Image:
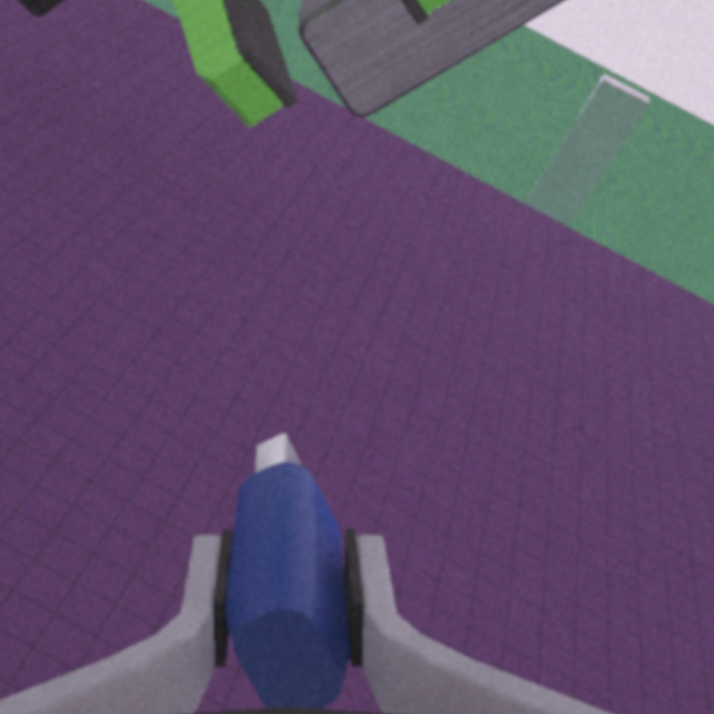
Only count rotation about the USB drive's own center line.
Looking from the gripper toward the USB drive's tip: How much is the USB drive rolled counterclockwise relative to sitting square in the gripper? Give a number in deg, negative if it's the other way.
26
